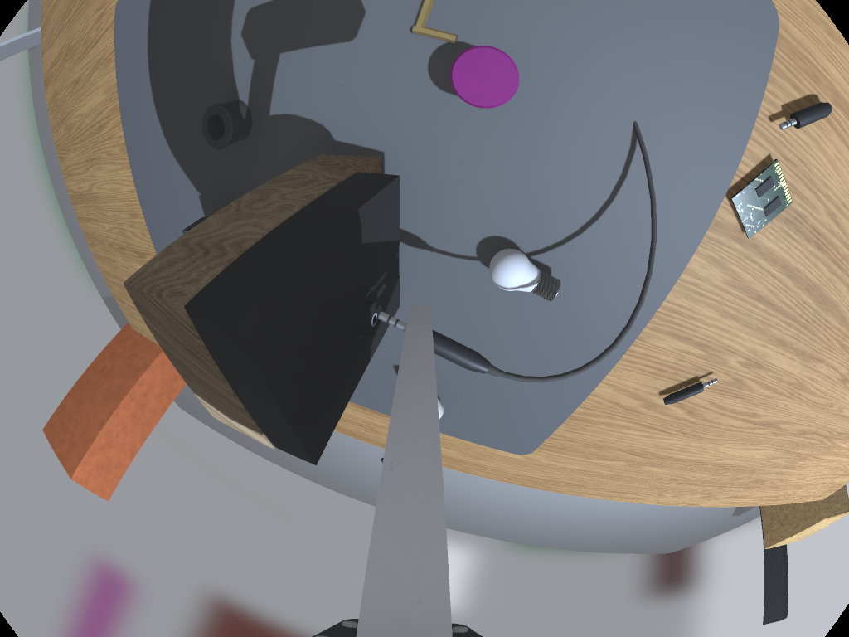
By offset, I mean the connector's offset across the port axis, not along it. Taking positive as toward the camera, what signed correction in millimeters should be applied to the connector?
-3.8 mm

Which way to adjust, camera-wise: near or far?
Far.

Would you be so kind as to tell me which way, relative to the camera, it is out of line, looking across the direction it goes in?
Toward the camera

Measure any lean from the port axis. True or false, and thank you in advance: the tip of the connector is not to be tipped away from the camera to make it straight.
False

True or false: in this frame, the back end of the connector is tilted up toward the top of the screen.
False

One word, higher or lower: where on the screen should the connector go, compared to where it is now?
lower
